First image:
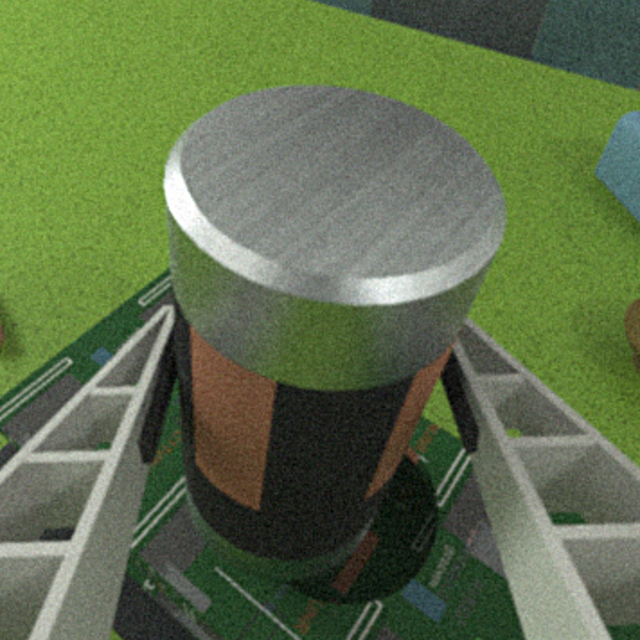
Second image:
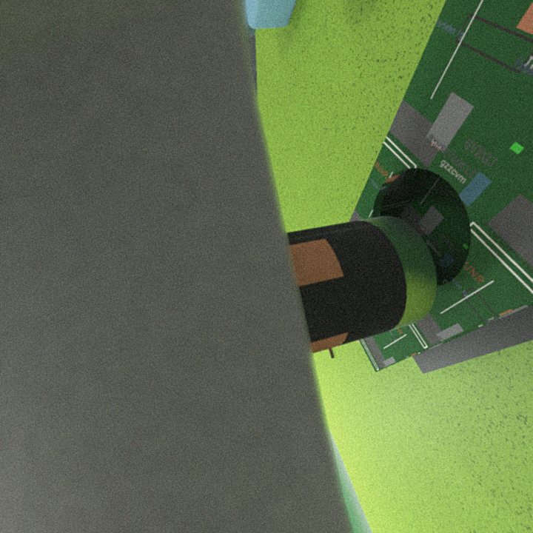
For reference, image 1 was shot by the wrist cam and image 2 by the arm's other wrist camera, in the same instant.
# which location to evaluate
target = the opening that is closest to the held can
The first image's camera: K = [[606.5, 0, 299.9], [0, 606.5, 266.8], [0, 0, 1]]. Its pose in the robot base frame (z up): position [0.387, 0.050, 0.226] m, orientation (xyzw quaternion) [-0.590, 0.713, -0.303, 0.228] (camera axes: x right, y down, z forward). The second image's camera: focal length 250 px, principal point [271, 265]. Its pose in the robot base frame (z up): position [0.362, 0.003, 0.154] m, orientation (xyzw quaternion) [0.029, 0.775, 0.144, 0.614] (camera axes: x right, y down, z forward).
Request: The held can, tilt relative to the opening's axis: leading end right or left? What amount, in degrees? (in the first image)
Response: 4° left

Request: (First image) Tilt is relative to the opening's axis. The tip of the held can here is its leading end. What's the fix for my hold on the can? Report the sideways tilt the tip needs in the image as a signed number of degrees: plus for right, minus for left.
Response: 4°

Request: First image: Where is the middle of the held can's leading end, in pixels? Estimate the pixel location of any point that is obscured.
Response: [281, 482]

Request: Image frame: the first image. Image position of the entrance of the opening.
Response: [342, 499]

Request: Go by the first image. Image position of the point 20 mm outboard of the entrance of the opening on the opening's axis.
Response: [349, 462]

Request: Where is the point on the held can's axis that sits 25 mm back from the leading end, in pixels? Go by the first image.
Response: [291, 430]

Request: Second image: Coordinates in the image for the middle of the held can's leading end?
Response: [392, 269]

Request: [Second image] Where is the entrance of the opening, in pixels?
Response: [410, 230]

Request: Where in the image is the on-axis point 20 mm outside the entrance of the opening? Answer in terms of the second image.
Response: [368, 242]

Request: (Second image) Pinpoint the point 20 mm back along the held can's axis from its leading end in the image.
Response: [351, 279]

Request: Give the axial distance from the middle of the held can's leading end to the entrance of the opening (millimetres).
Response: 8

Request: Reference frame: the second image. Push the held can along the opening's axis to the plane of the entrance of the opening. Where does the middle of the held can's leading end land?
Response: [408, 264]

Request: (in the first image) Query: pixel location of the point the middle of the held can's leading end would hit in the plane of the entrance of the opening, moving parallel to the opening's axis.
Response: [281, 496]

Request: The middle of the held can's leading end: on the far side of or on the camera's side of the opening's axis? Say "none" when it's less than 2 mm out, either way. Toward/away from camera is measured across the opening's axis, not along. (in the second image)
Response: far side

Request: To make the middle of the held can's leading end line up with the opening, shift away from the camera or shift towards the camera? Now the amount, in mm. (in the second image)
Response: 8 mm towards
